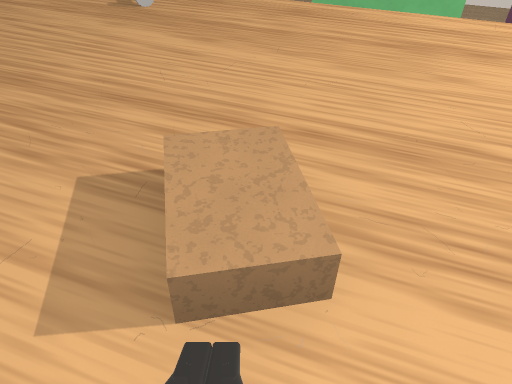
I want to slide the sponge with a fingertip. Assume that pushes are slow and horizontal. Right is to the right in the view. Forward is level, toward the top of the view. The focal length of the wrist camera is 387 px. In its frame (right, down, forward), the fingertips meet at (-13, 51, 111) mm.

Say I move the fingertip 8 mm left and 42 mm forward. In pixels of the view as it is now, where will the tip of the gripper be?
(201, 258)

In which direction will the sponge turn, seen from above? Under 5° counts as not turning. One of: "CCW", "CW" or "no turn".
CW
